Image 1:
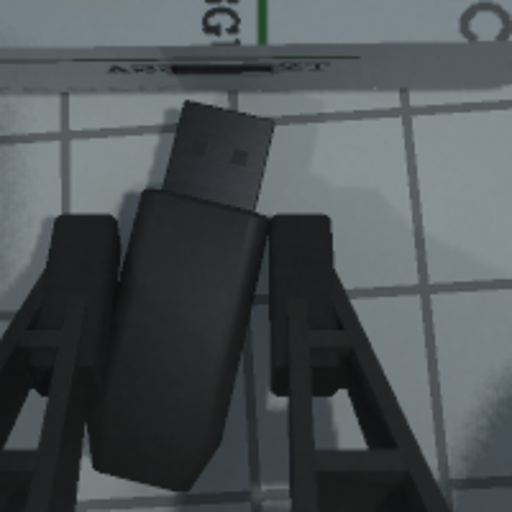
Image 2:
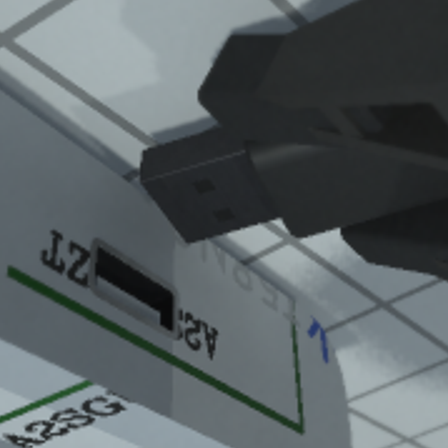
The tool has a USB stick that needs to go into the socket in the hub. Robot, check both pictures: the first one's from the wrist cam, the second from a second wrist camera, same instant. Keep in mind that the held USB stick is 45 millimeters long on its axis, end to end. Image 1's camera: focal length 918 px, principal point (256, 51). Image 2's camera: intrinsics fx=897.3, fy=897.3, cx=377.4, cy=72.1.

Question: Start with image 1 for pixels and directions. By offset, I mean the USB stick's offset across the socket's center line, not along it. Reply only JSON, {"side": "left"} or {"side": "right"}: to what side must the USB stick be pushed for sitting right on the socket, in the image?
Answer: {"side": "left"}
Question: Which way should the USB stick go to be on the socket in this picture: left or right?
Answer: left
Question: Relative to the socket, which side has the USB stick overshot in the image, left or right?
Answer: Right
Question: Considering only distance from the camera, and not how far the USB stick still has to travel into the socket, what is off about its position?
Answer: It is too far from the camera
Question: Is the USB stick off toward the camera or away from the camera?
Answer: away from the camera
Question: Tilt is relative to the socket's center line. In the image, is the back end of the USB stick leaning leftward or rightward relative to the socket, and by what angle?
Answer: Leftward, 13°
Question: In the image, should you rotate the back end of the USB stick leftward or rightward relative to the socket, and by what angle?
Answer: Rightward, 13°
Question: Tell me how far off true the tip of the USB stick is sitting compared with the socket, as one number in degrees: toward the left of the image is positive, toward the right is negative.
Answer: -13°
